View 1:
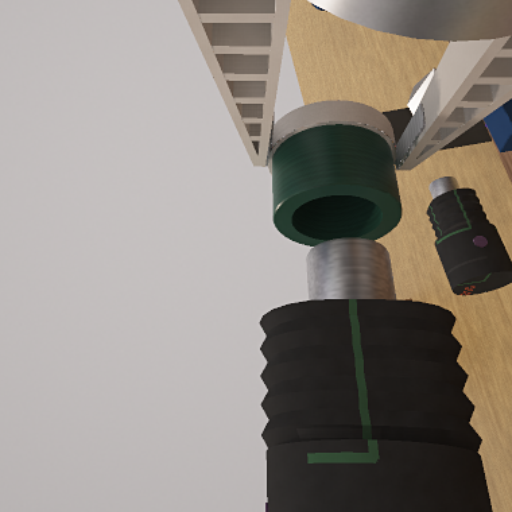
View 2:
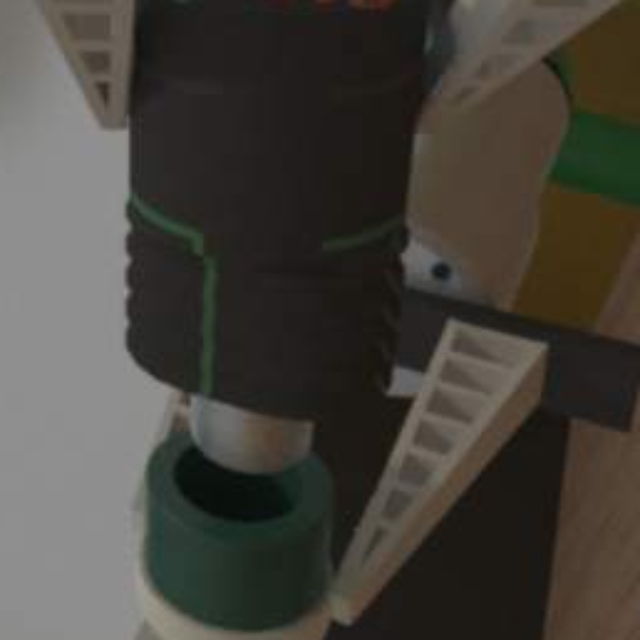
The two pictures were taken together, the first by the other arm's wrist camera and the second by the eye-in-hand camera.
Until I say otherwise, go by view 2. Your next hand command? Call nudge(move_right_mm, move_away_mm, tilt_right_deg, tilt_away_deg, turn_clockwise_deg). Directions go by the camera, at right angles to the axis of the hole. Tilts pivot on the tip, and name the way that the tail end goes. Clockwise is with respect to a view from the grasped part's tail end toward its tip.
nudge(-1.8, 1.4, 0, 2, 0)

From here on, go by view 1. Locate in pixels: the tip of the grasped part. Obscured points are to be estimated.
[346, 254]

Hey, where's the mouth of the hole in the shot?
[336, 219]

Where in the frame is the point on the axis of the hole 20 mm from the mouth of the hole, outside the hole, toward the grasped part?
[342, 280]

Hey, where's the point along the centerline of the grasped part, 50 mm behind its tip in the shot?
[367, 444]

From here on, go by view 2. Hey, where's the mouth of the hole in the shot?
[238, 477]

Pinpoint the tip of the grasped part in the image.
[249, 435]

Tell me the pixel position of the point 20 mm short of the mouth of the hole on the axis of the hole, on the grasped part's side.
[243, 394]

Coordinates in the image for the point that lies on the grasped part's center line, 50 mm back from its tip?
[262, 211]

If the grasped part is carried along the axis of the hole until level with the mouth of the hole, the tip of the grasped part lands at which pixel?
[247, 482]

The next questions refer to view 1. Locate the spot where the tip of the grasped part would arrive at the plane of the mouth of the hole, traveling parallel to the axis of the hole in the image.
[343, 220]
